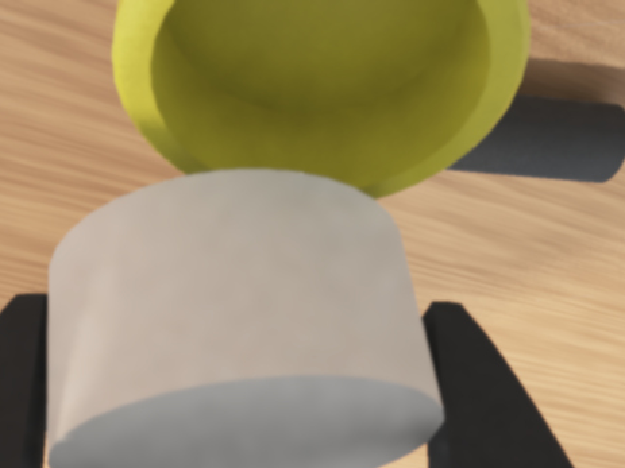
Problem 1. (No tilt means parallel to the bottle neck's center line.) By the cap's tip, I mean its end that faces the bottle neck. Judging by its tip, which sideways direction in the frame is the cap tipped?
Left
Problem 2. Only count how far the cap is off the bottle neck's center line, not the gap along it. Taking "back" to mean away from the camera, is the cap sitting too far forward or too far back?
too far back
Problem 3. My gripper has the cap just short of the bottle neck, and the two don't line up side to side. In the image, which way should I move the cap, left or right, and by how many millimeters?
Right, 12.7 mm
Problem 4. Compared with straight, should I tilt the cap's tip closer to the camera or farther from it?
Farther from the camera.
